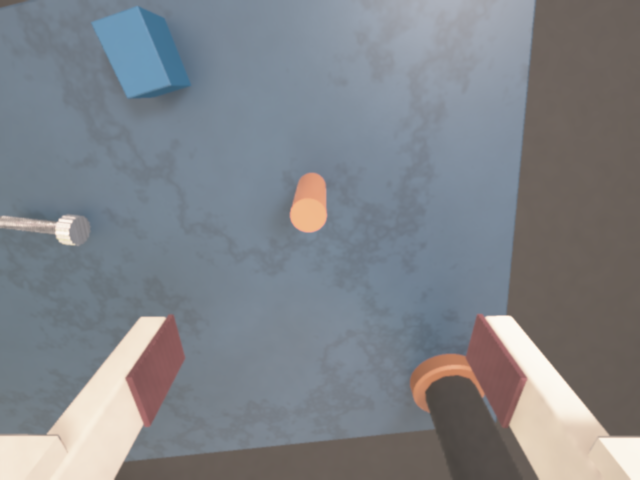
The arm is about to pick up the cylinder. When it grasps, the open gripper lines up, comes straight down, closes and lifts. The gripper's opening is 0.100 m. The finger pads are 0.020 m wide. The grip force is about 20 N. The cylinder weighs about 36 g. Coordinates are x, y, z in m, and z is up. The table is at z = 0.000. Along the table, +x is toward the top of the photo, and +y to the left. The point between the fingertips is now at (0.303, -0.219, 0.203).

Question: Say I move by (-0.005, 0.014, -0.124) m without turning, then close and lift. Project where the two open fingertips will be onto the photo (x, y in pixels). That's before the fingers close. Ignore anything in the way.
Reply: (234, 216) and (374, 216)

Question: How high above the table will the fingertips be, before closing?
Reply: 0.078 m

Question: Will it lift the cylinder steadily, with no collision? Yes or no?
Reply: No

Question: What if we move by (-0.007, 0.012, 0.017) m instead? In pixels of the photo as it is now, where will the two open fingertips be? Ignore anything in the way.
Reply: (123, 393) and (451, 393)

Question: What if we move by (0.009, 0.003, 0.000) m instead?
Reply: (166, 315) and (468, 314)

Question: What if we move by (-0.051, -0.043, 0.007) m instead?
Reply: (306, 447) and (560, 448)

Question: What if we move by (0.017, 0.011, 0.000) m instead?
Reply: (136, 296) and (447, 295)

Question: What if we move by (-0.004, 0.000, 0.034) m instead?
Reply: (127, 444) and (525, 445)

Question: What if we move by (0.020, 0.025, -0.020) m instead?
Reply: (126, 258) and (392, 257)

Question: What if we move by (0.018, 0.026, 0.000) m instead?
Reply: (89, 294) and (399, 293)

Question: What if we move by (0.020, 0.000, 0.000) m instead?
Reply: (168, 289) and (483, 288)
